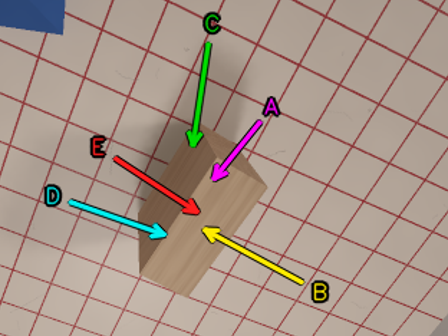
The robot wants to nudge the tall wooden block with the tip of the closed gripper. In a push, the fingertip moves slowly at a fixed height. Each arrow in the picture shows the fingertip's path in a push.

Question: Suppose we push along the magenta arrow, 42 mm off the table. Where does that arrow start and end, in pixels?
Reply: From (259, 122) to (214, 178)

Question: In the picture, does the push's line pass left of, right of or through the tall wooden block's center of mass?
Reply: Through it

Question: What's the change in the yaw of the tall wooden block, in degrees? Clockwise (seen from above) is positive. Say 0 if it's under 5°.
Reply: 0
